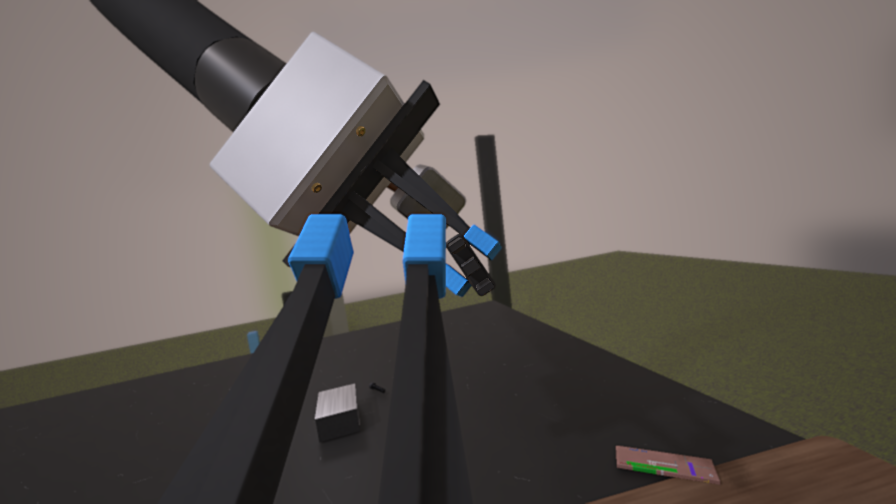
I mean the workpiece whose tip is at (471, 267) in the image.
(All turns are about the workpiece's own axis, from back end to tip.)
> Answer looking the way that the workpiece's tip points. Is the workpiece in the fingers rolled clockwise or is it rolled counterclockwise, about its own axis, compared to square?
counterclockwise

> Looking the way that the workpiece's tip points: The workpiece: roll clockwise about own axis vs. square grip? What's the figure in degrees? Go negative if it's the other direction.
-17.8

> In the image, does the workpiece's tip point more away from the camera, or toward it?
toward

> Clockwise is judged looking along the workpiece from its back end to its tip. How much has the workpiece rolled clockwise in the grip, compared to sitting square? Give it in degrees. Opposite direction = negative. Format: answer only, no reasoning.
-17.8

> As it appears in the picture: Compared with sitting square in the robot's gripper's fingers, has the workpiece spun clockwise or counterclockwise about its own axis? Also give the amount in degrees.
clockwise, 17.8°
